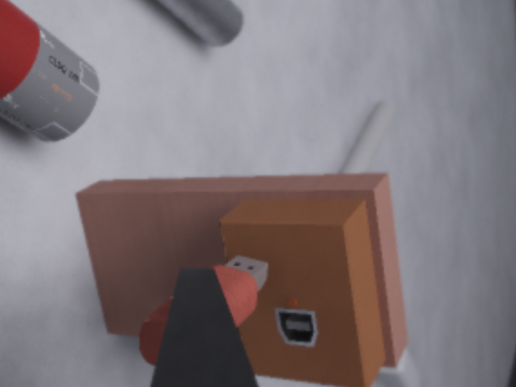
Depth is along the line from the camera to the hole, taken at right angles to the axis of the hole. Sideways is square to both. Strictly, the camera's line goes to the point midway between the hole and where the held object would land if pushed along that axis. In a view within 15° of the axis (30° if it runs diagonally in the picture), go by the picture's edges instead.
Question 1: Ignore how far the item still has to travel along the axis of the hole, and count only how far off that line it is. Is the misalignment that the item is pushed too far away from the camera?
No
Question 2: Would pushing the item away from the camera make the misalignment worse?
No
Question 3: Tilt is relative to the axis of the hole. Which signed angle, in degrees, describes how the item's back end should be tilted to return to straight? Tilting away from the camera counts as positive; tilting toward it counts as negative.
+6.2°
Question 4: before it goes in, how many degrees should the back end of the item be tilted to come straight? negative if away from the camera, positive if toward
-6.2°
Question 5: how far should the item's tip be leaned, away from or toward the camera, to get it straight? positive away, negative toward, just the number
-6.2°
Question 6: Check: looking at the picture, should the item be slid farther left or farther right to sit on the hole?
Farther right
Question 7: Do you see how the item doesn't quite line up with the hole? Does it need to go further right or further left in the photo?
It needs to go further right.
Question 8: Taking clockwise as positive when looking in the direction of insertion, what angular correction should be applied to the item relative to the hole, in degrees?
-12.7°
